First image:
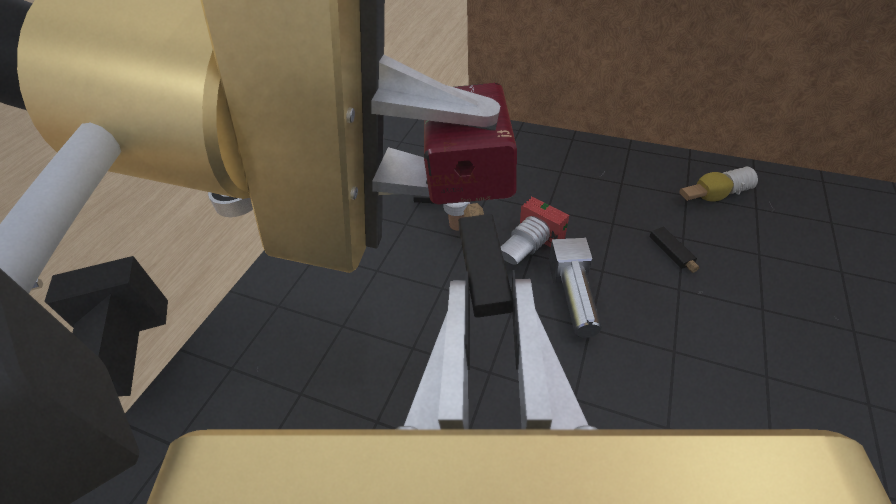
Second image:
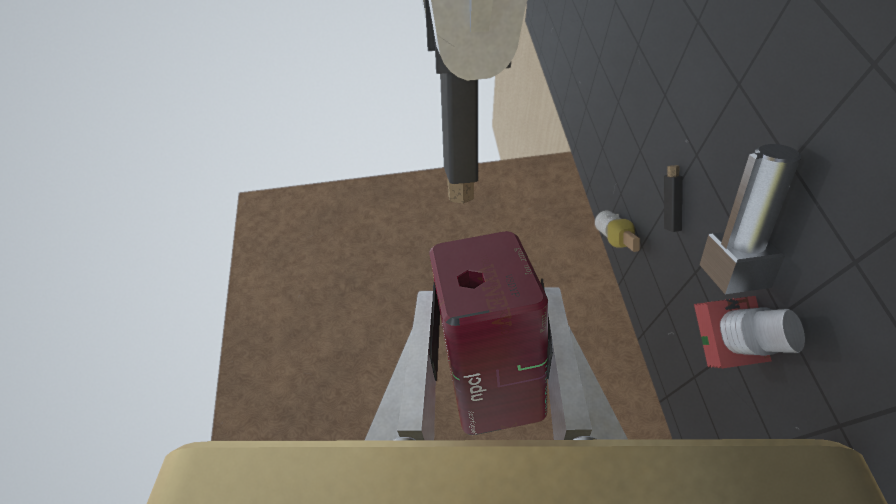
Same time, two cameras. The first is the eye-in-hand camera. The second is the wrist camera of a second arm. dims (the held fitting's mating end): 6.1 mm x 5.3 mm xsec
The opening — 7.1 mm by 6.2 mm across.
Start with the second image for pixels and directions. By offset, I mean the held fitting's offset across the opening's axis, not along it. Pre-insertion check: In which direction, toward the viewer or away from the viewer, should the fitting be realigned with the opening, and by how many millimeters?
Toward the viewer, 1.5 mm
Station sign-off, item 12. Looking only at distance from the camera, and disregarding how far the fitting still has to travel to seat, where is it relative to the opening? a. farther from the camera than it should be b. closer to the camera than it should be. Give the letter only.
a
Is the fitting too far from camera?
Yes
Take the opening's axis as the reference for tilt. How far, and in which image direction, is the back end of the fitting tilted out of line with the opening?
5° to the right
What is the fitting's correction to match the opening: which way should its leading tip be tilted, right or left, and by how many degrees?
Right, 5 degrees
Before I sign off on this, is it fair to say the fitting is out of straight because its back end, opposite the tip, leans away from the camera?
Yes
